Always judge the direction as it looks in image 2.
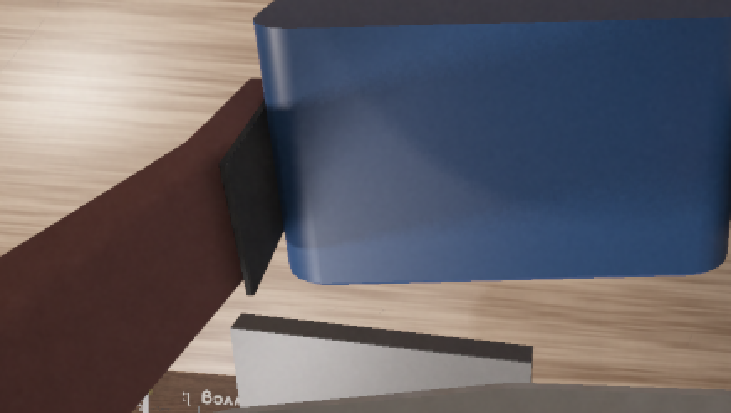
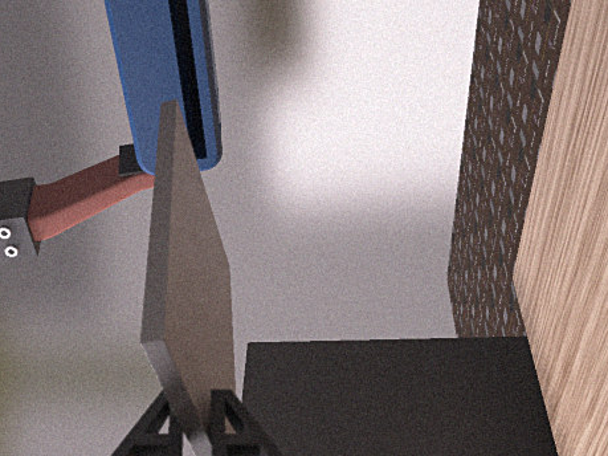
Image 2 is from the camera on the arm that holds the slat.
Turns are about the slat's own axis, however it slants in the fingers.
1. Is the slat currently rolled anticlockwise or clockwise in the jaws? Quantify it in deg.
Anticlockwise, 15.6°
